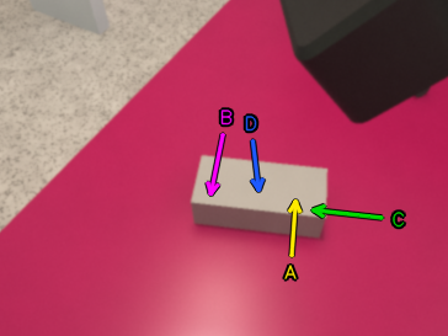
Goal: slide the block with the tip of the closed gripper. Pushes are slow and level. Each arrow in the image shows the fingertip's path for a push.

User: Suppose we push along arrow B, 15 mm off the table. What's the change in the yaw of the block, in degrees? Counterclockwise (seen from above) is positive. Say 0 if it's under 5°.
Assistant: 25
